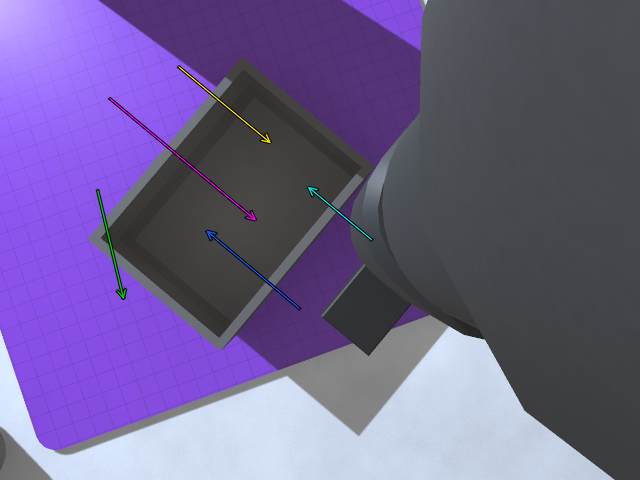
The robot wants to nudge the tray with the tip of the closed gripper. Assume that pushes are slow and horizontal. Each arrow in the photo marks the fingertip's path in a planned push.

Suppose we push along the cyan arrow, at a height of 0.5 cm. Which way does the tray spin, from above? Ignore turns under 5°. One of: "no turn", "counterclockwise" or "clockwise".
counterclockwise
